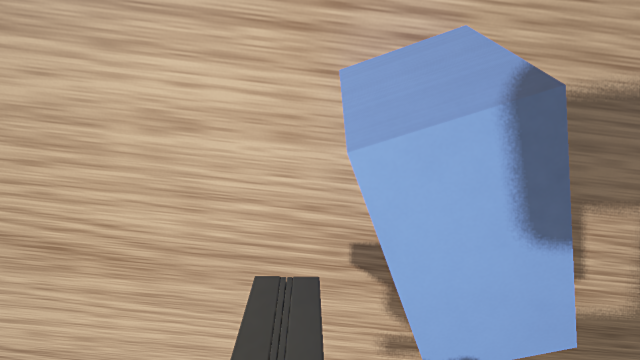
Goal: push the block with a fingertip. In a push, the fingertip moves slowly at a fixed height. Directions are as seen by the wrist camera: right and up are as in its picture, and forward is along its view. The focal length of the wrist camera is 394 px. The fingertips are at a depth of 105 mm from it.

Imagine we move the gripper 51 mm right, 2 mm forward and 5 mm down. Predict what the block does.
It slides, and turns counterclockwise by about 35° (seen from above).

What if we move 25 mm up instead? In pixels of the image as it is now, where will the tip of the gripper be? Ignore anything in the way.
(287, 197)

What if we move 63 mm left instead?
(52, 289)

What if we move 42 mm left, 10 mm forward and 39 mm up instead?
(146, 147)

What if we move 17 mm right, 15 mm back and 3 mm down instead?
(357, 321)
